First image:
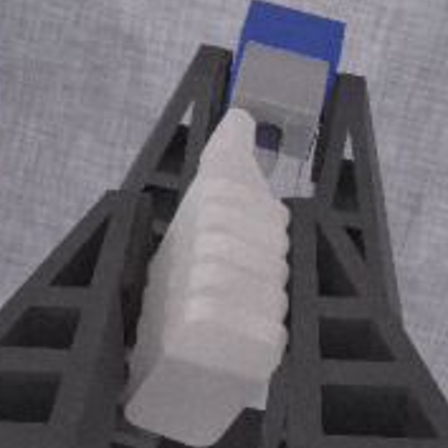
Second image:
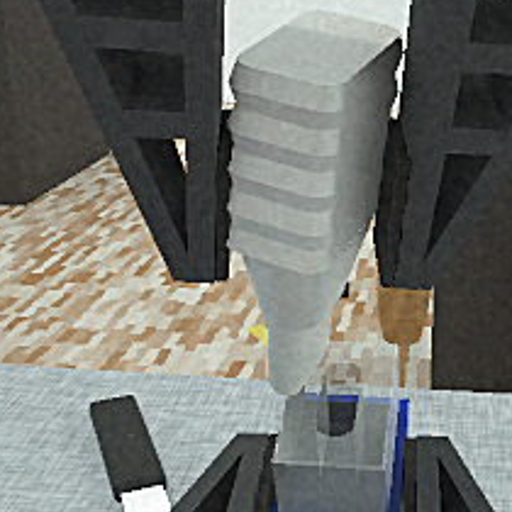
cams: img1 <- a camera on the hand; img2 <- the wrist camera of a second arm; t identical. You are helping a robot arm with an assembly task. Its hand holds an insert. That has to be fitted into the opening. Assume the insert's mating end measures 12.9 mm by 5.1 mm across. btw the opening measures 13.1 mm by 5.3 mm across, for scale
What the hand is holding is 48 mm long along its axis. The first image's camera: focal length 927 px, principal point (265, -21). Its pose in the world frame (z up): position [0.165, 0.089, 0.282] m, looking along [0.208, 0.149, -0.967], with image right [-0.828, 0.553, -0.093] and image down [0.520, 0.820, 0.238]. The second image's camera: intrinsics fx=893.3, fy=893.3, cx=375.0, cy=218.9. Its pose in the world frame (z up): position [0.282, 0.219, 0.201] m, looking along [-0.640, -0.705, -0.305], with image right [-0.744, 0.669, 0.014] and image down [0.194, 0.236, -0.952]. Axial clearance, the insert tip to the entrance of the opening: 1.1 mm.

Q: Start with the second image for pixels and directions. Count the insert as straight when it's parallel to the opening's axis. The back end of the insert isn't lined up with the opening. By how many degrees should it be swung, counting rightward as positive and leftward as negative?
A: -8°
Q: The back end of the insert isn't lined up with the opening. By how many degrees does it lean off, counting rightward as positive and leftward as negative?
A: +8°
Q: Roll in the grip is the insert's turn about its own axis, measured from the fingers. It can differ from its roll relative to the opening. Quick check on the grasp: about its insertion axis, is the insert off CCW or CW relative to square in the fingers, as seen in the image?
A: CW
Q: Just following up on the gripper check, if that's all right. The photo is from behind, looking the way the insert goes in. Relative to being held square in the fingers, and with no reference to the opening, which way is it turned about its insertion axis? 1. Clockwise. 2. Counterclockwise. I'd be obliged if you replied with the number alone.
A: 1
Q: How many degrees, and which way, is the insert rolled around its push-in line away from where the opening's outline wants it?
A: 16° clockwise.
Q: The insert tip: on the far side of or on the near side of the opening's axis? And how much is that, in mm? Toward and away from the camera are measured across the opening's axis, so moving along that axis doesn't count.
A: 4.6 mm to the far side
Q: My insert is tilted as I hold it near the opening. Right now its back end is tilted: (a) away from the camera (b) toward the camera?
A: a
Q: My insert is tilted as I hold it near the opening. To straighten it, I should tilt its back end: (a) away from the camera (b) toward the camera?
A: b
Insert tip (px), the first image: (228, 132)
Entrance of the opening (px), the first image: (262, 151)
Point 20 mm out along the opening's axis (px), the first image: (240, 245)
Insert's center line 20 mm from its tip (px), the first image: (219, 218)
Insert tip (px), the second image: (297, 371)
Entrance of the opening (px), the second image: (339, 397)
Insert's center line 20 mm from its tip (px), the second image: (306, 252)
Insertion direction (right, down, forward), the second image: [0.02, 0.80, 0.60]
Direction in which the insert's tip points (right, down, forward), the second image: [-0.11, 0.84, 0.53]
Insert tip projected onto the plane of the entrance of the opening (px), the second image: (297, 376)
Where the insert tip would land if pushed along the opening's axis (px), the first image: (229, 127)
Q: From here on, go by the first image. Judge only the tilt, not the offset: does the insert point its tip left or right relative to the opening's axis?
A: Left
